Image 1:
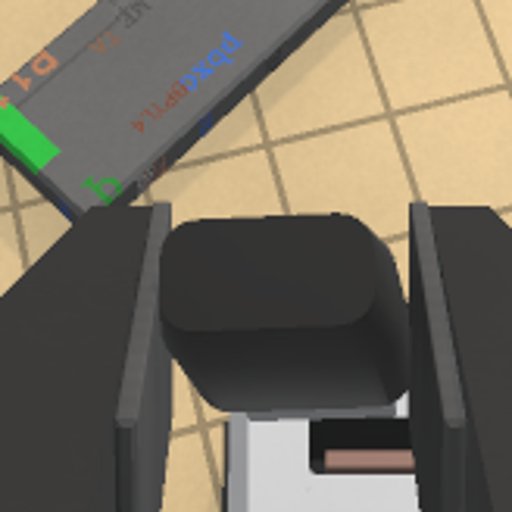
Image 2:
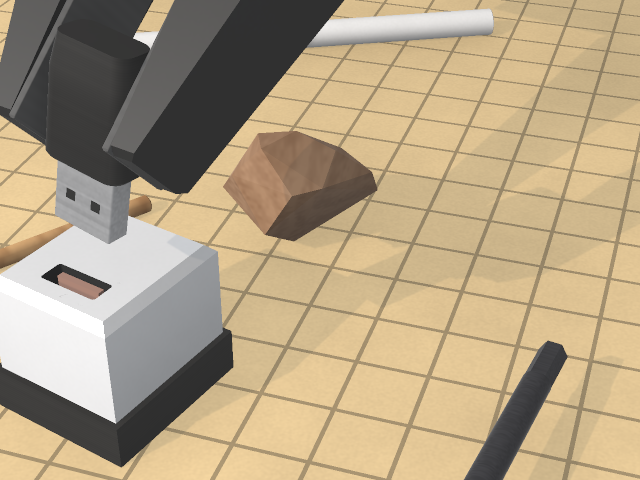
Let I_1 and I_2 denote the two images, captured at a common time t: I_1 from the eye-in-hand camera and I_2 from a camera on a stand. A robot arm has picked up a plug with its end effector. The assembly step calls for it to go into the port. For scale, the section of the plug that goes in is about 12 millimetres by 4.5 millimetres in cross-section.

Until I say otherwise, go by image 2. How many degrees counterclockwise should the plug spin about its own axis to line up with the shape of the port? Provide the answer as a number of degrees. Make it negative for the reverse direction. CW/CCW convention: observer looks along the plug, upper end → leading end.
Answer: 0

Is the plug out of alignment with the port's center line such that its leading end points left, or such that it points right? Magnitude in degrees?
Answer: 9° left

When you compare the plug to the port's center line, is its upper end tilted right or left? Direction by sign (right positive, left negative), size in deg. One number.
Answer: 9

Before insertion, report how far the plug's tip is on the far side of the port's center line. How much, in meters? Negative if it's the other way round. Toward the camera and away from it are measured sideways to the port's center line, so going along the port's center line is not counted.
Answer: -0.0039

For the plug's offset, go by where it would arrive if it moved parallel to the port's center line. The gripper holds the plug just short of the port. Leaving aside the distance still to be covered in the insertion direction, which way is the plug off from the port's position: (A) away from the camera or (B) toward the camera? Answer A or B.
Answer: B

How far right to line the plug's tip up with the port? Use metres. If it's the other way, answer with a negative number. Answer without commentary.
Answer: -0.0036

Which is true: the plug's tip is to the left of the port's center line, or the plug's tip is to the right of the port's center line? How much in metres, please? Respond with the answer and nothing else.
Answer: 0.0036 m right

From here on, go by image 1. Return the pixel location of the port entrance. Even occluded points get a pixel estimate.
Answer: (381, 444)

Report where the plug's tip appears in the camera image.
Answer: (322, 391)

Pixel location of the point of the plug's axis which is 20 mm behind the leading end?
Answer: (291, 325)

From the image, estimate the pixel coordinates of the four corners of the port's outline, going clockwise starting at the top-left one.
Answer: (309, 416), (451, 416), (454, 474), (309, 474)

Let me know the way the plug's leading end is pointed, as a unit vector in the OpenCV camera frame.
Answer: [0.13, 0.52, 0.85]

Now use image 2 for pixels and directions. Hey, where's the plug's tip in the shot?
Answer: (90, 225)

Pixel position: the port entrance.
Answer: (76, 281)

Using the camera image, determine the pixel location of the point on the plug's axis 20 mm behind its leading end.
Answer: (98, 117)

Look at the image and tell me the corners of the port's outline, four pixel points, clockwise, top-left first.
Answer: (39, 276), (59, 263), (113, 285), (93, 300)

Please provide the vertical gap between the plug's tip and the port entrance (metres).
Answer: 0.0135

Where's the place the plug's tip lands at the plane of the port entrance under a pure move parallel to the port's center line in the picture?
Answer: (99, 291)

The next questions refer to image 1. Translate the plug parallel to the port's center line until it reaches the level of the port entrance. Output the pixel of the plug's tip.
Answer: (320, 445)
